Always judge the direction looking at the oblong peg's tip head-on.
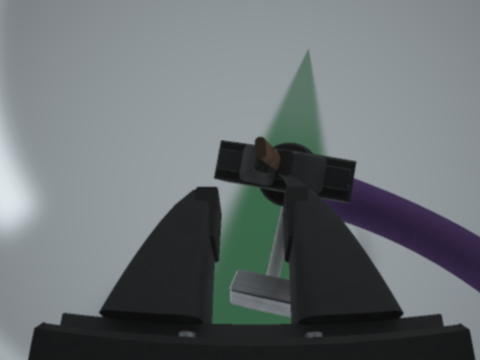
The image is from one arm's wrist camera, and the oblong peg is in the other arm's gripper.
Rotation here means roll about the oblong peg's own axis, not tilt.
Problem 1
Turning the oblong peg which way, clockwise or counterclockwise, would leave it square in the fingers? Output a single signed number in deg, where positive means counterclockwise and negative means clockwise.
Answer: -14.8

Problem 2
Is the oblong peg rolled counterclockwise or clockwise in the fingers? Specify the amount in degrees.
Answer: counterclockwise, 14.8 degrees
